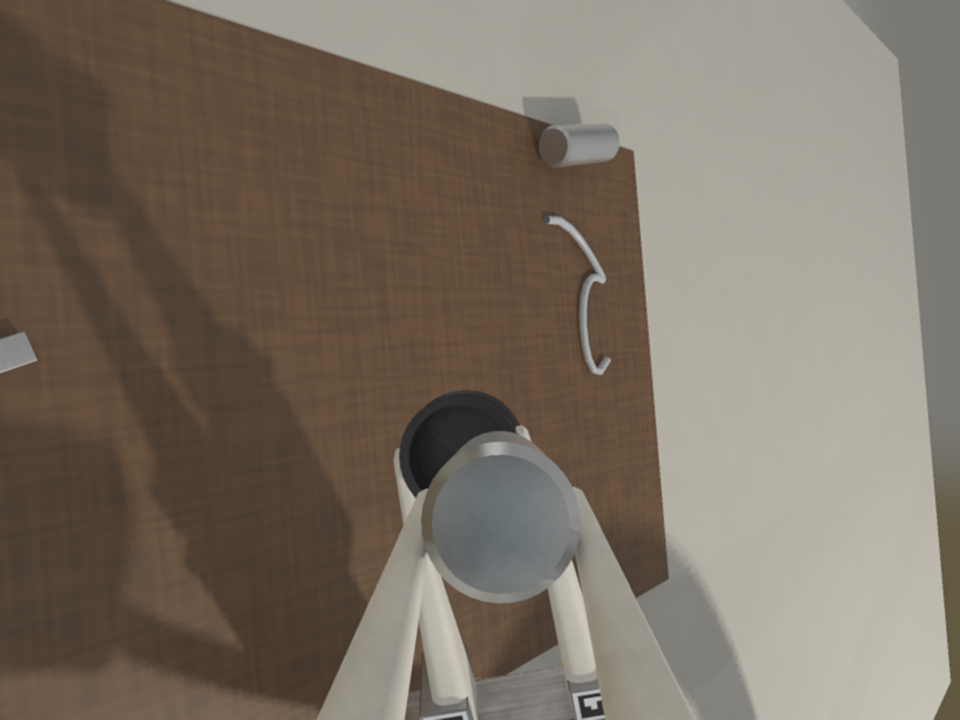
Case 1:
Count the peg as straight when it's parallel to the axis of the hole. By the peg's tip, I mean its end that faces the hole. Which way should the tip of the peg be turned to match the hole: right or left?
Right
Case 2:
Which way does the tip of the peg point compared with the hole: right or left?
Left
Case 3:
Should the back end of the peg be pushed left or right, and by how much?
Left, 2°
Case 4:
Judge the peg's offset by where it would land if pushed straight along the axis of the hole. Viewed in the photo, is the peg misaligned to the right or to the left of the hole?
Right
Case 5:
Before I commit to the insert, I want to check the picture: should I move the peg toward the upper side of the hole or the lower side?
Move it toward the upper side in the picture.
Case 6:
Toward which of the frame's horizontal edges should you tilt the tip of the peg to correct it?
Toward the top edge
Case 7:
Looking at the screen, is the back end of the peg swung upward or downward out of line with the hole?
upward
